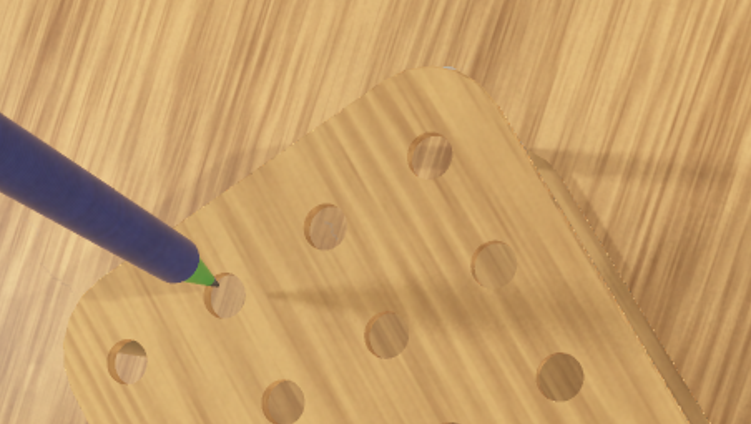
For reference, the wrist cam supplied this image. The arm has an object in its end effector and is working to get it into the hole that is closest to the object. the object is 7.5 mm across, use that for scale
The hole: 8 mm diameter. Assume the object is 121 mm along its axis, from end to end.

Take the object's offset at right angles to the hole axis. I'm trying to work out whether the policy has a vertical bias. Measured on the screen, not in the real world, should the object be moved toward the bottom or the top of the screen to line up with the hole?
Bottom

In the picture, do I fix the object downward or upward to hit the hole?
Fix it downward in the picture.

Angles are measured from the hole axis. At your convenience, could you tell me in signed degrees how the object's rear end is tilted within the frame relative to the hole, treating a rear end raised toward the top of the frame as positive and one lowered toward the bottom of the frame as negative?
+8°

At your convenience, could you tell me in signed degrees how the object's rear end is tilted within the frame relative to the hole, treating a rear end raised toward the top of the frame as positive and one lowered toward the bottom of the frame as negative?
+8°

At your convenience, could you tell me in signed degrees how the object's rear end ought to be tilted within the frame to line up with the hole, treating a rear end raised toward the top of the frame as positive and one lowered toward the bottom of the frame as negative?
-8°

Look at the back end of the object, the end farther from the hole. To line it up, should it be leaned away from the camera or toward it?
Away

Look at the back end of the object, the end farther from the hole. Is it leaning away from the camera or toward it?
Toward it

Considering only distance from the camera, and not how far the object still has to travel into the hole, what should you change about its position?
Move it farther from the camera

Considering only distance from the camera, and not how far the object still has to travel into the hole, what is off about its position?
It is too close to the camera
